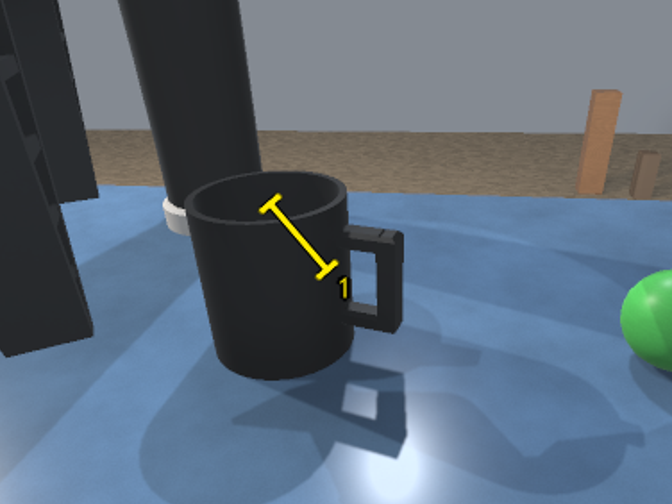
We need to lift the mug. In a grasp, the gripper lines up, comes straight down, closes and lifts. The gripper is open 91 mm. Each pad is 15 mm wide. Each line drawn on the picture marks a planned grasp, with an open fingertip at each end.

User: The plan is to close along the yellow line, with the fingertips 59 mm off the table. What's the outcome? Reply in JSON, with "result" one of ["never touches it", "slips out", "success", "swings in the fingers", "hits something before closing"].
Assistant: {"result": "success"}
